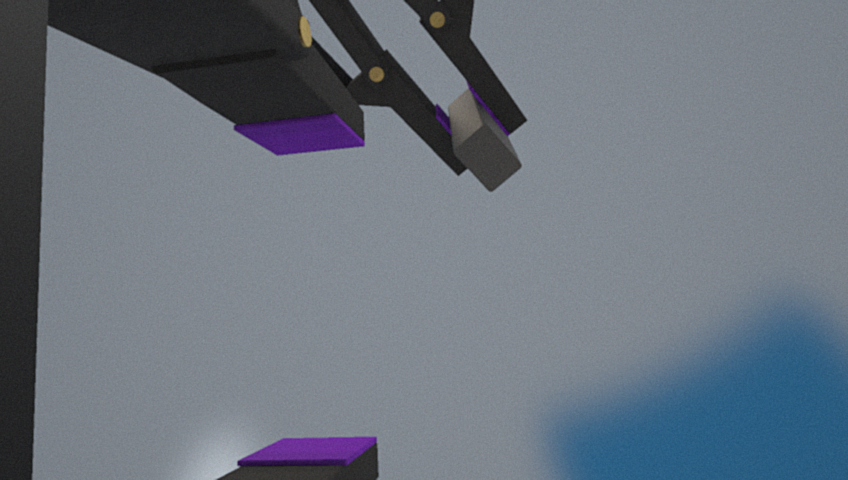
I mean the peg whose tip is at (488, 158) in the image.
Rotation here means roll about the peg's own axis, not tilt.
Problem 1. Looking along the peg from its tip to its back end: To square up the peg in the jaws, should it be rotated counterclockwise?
No
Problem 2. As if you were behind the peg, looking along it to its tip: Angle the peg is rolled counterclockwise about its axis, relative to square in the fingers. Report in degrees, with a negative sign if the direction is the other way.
-2
